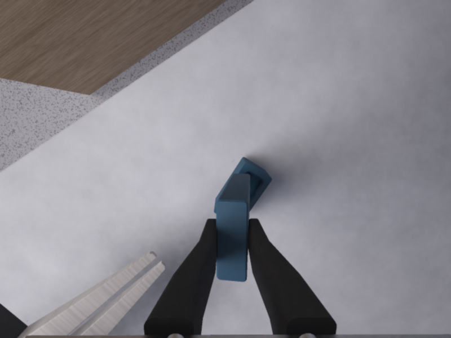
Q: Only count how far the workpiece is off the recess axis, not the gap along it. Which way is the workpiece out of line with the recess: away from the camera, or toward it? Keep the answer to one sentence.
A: It is out of line toward the camera.
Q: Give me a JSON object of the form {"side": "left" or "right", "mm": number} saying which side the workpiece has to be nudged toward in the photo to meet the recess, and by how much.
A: {"side": "right", "mm": 2.1}
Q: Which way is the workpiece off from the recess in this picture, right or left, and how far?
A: Left, 2.1 mm
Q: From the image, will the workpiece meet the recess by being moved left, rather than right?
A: No
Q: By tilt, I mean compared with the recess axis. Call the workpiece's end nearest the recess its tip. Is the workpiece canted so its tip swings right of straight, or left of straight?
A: Right
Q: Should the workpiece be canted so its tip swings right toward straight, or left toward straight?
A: Left
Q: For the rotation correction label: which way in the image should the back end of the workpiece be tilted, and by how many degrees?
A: Right, 6°
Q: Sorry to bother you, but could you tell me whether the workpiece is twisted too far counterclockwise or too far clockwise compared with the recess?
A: Counterclockwise
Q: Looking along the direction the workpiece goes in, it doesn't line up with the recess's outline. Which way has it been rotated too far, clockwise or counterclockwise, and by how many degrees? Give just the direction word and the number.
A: counterclockwise 32
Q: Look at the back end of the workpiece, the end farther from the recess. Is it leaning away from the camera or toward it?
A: Toward it
